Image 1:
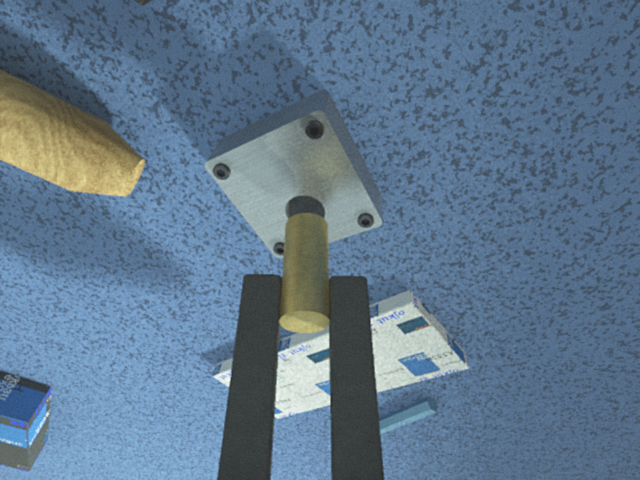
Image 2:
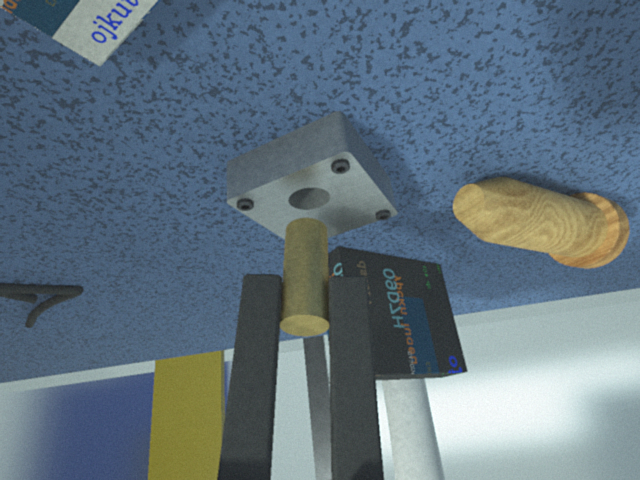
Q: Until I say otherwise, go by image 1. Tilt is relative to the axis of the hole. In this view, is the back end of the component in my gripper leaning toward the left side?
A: No

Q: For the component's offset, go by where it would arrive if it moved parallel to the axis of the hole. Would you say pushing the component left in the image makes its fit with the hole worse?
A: No

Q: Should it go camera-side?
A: No.

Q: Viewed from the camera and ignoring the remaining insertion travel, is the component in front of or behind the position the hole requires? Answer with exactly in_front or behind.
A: in_front

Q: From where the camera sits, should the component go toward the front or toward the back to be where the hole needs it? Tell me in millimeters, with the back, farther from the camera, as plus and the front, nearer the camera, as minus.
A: +3.0 mm

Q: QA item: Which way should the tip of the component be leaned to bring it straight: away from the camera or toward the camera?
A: The tip should be leaned 10° away from the camera.

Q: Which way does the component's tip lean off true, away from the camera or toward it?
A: Toward
